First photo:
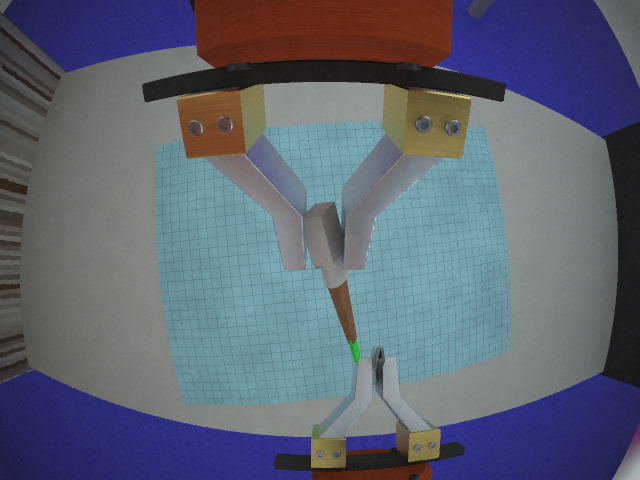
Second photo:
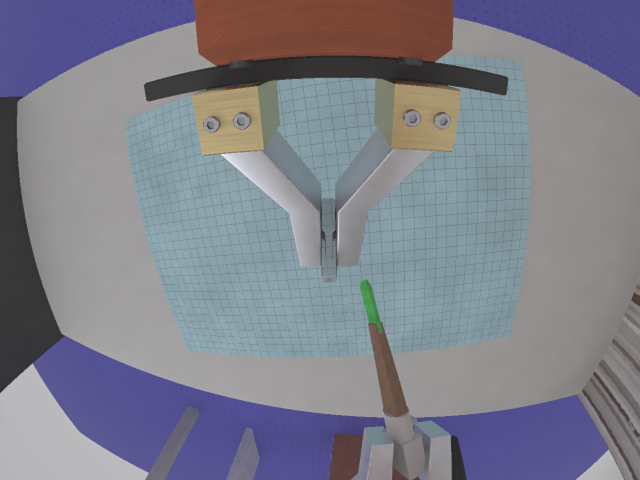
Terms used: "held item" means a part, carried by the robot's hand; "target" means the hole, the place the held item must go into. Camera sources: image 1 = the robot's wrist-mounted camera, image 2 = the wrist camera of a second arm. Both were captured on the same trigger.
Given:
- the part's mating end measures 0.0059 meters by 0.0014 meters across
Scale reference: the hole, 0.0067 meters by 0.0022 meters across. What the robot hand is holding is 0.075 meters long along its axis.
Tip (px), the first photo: (357, 360)
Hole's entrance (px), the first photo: (379, 352)
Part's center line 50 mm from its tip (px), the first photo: (334, 271)
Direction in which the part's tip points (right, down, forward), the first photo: [0.25, 0.89, 0.38]
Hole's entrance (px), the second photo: (329, 280)
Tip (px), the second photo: (363, 280)
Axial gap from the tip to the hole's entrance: 1.2 mm
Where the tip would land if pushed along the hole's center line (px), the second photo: (363, 276)
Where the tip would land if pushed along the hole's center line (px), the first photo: (357, 361)

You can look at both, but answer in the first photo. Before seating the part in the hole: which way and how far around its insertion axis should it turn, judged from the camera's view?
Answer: counterclockwise 18°

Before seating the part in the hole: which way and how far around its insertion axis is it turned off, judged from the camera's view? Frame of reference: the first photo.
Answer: clockwise 18°

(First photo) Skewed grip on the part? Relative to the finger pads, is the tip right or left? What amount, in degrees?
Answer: Right, 14 deg

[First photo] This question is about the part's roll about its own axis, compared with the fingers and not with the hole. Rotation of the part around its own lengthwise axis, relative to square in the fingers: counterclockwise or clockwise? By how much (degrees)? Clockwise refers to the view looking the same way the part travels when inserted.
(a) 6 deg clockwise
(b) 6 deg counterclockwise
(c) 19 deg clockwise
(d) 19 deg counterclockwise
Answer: c

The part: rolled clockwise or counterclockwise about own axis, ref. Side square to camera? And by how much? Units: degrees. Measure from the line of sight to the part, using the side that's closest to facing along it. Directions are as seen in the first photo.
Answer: Clockwise, 25 deg

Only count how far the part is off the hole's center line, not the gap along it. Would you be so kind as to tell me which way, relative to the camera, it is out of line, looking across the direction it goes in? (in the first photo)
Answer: Toward the camera

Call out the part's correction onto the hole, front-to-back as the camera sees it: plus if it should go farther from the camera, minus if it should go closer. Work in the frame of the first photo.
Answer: +7.5 mm

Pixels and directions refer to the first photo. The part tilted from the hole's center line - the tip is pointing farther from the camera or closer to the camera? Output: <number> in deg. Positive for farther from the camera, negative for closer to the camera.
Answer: -7

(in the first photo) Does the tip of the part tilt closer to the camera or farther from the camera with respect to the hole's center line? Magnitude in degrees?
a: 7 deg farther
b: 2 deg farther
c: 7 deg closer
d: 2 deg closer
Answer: c

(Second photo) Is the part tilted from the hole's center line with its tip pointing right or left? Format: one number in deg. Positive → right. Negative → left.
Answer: -13

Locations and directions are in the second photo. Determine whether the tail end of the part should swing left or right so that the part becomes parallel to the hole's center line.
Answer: Left

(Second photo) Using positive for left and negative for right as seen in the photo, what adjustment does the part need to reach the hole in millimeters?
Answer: +11.1 mm

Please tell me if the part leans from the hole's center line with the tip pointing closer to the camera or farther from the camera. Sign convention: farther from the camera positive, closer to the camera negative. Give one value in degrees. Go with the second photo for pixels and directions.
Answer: -13

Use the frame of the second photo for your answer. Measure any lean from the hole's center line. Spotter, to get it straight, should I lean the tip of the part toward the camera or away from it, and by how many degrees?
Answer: Away from the camera, 13°
